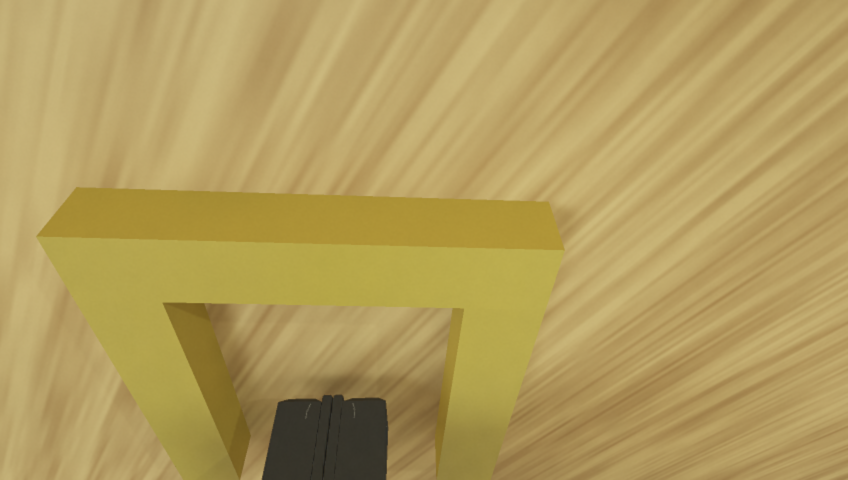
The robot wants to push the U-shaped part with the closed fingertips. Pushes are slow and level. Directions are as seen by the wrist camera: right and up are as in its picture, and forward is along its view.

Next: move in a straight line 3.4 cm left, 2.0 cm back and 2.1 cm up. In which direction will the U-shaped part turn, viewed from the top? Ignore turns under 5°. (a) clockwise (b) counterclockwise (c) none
a
